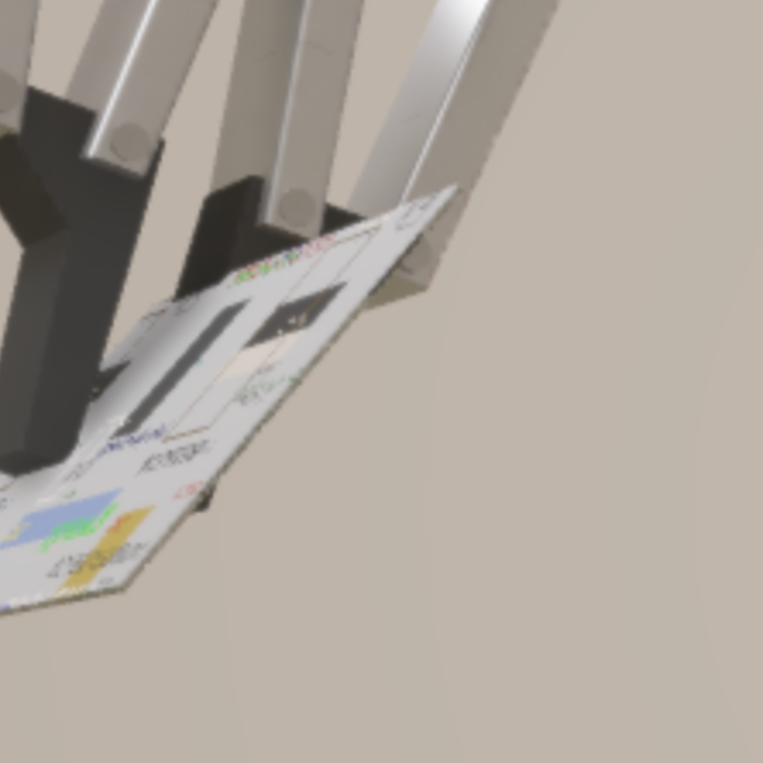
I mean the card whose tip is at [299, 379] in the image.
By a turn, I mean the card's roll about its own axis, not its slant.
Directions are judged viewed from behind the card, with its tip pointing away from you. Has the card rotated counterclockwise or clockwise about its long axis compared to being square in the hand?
Counterclockwise
